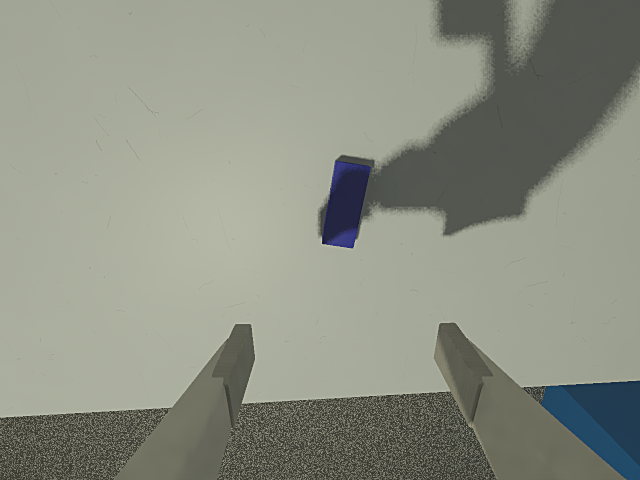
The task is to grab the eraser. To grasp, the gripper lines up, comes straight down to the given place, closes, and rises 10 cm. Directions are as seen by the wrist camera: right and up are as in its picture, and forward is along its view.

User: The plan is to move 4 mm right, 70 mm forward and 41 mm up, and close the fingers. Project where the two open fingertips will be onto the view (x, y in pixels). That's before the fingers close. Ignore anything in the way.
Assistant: (283, 248) and (400, 247)

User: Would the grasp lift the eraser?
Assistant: No

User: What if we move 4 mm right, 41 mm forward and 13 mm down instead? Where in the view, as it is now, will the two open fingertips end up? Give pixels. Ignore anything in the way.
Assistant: (276, 338) and (413, 337)

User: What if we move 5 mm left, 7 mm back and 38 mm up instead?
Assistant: (238, 260) and (430, 259)
